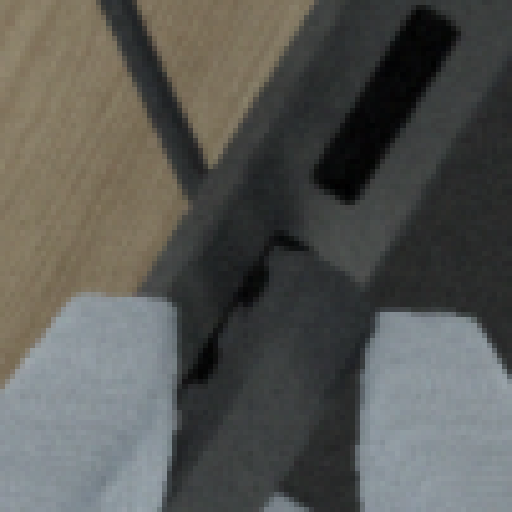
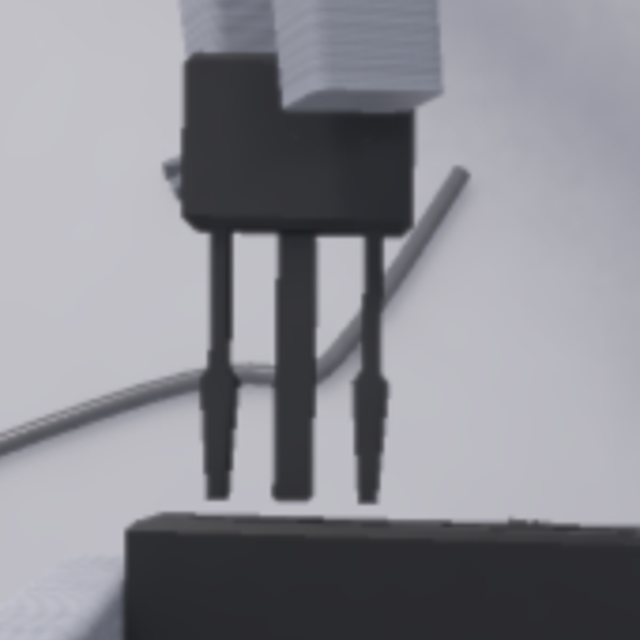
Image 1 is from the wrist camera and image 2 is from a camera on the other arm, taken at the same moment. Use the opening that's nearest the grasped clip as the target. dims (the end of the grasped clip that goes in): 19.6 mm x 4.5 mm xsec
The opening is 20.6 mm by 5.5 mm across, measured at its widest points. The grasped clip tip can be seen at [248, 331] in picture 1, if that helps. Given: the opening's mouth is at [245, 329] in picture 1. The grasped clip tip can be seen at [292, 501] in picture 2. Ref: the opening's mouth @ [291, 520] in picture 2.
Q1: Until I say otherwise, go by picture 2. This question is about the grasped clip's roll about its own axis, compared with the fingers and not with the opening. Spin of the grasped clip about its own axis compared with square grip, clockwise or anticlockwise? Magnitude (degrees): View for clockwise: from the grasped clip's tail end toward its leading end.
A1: clockwise, 29 degrees
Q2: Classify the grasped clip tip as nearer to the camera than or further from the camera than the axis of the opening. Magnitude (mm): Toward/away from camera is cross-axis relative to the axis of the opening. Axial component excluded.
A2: nearer, 0.1 mm
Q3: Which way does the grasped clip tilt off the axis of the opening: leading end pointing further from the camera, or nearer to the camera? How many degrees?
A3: 0 degrees
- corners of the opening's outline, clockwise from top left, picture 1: [277, 226], [324, 255], [214, 430], [168, 402]
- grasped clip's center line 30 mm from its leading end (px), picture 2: [298, 210]
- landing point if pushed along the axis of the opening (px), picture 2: [292, 520]
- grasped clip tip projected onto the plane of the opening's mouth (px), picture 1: [247, 328]
